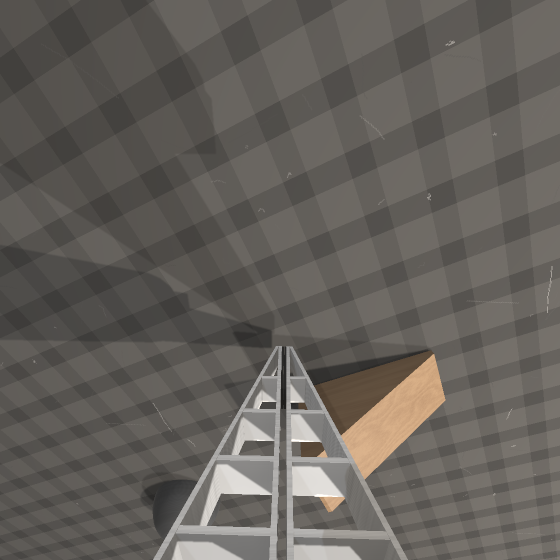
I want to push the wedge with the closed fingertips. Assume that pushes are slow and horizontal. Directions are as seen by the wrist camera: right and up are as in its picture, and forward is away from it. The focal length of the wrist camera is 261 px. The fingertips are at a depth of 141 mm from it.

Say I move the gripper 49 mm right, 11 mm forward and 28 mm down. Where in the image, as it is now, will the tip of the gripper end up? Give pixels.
(368, 398)

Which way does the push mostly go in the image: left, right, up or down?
right

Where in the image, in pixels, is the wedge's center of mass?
(357, 420)

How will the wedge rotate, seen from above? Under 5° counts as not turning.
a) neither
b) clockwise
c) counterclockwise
b
